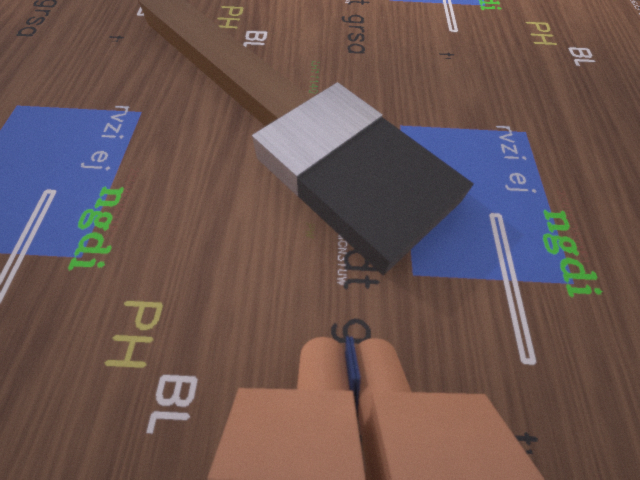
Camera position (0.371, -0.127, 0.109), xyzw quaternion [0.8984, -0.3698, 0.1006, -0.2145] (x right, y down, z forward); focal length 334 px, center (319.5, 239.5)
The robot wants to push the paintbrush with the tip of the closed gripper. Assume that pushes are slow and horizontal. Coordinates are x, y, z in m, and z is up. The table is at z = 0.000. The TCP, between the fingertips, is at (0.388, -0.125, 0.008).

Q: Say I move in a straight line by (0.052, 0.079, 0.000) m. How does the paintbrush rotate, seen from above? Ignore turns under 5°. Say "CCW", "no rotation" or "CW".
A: CCW

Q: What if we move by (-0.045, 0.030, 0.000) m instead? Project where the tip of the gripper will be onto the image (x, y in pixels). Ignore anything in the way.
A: (151, 402)

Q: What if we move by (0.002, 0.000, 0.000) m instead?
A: (353, 354)
